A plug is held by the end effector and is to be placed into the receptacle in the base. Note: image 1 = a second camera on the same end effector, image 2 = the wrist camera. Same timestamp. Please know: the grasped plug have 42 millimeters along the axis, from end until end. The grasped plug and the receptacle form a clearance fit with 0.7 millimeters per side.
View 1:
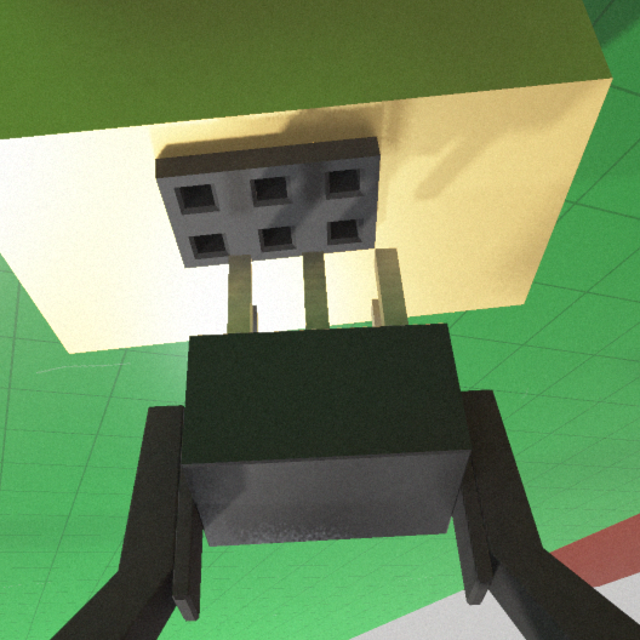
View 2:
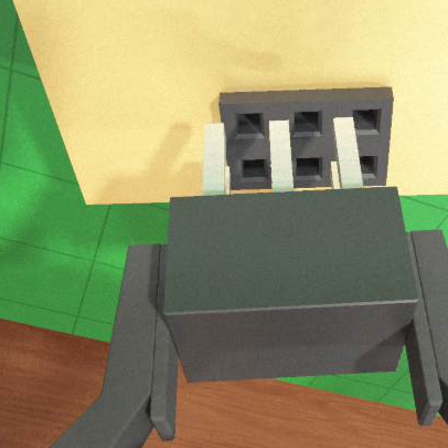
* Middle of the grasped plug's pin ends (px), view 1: x=313, y=285
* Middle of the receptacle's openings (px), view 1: x=274, y=216
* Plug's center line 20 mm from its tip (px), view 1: x=319, y=377
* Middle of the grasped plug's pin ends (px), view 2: x=279, y=149
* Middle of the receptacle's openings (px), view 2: x=307, y=147
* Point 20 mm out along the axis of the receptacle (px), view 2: x=308, y=212
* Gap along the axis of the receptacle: 9.6 mm
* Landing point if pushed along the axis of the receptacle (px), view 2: x=280, y=119
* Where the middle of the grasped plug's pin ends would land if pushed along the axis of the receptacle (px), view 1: x=308, y=240
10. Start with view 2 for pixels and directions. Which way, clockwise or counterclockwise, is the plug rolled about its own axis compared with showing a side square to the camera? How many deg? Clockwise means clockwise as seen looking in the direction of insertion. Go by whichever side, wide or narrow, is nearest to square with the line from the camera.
1.3° clockwise
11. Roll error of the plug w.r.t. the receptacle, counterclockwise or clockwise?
Clockwise
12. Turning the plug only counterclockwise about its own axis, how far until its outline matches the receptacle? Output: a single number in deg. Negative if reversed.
1.6
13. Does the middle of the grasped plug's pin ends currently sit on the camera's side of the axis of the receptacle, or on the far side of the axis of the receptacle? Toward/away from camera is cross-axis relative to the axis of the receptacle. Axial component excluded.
Camera's side
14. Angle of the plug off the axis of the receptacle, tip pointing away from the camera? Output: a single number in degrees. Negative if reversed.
-8.8
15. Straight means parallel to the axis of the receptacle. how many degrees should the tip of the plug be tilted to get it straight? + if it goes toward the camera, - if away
-8.8°
